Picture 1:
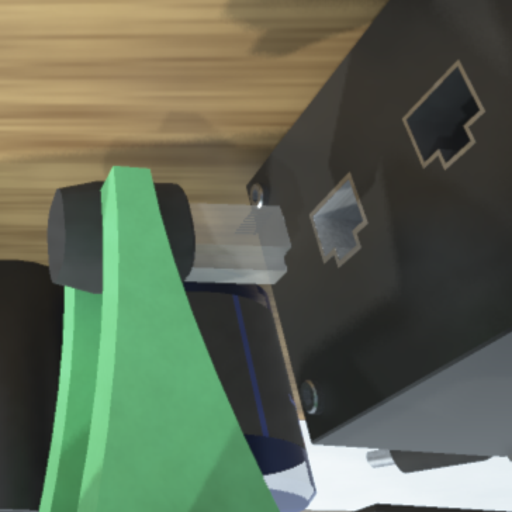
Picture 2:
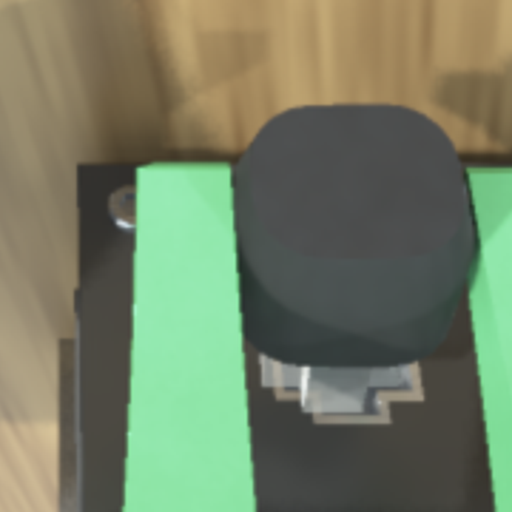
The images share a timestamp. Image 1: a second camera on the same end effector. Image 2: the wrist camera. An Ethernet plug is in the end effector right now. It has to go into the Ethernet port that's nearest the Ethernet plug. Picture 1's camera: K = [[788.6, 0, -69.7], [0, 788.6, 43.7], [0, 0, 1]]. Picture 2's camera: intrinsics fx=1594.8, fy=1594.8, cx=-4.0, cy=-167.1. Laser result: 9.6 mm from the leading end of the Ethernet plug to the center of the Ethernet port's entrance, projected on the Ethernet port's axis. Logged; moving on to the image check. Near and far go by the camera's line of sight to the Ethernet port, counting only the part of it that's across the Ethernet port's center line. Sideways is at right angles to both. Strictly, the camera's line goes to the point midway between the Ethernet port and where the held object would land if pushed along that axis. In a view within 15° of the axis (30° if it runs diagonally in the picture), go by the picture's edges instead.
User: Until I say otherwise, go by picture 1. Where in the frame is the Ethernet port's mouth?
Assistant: [336, 218]

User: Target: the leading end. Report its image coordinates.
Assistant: [272, 243]

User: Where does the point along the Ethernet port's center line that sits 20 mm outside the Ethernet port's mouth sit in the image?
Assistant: [209, 208]

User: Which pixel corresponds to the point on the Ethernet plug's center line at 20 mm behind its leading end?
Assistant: [143, 238]

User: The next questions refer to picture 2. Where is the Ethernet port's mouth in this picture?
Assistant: [344, 354]

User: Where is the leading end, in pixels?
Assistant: [326, 350]

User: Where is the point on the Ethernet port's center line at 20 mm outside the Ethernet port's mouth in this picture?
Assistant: [373, 264]

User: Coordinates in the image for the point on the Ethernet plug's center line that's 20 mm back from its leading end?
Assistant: [342, 256]

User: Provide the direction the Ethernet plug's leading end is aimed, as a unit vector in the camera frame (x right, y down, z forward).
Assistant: [0.10, 0.62, 0.78]

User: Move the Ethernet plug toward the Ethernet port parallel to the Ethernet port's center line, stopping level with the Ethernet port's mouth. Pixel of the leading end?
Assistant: [314, 390]

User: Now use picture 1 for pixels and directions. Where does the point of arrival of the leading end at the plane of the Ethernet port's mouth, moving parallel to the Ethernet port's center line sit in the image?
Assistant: [333, 248]

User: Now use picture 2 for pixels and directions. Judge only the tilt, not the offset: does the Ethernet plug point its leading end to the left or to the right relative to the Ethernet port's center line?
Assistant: Right

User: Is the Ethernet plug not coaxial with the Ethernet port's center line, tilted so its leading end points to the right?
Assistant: Yes

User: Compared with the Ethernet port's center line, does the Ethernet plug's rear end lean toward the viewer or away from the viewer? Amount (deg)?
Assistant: 2 deg toward

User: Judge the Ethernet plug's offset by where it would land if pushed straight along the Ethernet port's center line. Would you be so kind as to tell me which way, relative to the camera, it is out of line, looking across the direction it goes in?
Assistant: Toward the camera

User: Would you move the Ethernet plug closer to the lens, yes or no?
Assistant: No

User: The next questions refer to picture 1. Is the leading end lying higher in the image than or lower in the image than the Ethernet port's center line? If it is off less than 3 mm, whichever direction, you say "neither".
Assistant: Lower
